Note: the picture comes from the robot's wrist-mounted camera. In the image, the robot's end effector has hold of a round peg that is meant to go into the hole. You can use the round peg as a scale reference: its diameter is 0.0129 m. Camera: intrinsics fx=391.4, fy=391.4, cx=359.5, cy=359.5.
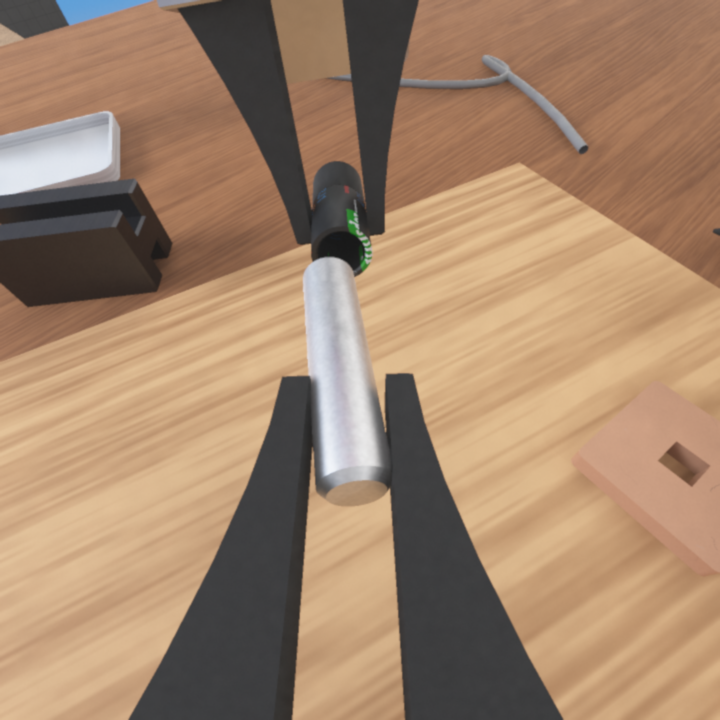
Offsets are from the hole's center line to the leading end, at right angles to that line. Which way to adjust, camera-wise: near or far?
Far.
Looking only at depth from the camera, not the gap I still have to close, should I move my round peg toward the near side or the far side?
Toward the far side.
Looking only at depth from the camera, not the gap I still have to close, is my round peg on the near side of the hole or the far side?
It's on the near side.
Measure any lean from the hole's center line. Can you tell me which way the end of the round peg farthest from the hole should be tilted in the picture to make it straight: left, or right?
Left
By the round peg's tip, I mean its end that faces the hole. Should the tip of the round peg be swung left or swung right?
It should be swung right.
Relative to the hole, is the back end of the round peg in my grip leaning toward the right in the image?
Yes
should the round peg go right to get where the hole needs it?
yes
